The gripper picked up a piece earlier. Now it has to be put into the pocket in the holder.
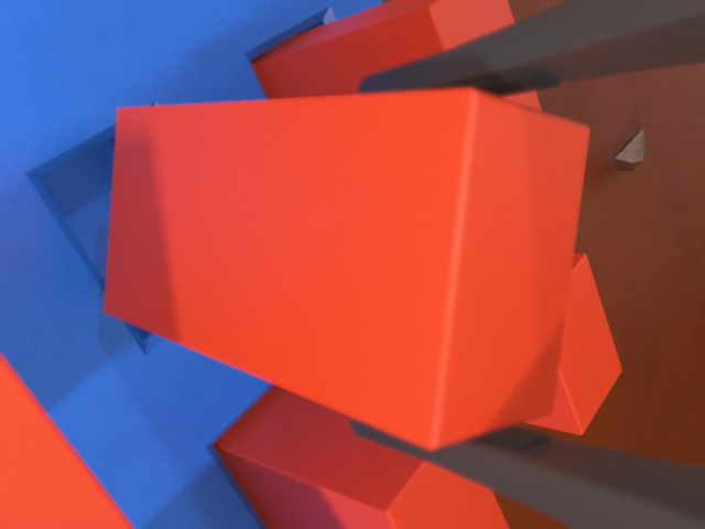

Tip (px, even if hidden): x=170, y=215
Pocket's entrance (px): x=151, y=228
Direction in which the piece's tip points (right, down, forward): [-0.70, -0.14, 0.70]
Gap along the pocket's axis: 12.5 mm
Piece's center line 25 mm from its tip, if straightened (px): x=256, y=210
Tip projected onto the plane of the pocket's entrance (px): x=137, y=217

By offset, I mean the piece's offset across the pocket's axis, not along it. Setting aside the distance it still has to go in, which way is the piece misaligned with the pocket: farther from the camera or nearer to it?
Nearer

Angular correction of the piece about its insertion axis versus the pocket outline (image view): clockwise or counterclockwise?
counterclockwise

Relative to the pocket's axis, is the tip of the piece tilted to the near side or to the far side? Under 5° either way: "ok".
ok

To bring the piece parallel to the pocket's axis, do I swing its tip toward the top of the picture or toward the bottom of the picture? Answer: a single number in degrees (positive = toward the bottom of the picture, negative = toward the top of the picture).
7

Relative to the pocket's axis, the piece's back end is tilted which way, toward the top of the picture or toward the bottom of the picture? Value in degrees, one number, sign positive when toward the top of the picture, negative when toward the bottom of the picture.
-7
